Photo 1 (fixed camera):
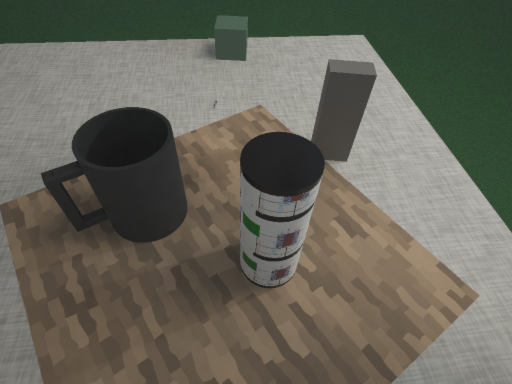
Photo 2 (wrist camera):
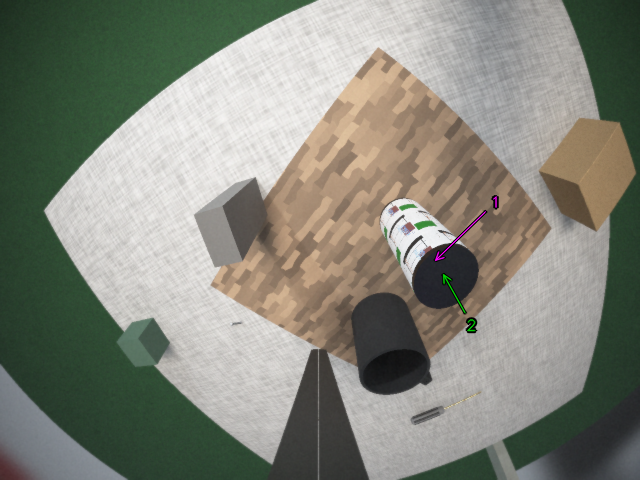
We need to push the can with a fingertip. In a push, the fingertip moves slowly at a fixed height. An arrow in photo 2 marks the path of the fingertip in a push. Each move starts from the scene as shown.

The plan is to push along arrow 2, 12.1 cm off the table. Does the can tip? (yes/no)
yes

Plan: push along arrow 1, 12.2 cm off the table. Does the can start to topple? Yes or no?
Yes
